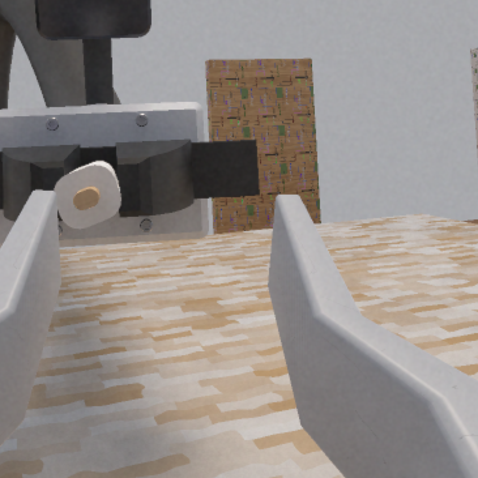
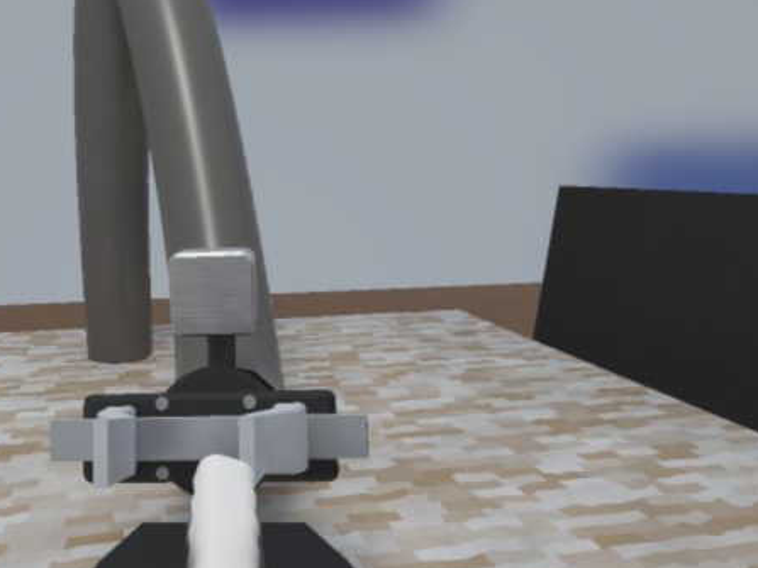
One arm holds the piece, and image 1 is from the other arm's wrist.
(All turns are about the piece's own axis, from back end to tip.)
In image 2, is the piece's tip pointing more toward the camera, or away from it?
away
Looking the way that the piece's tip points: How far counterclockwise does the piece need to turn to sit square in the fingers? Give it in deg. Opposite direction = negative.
+18.6
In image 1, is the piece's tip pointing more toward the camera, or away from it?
toward
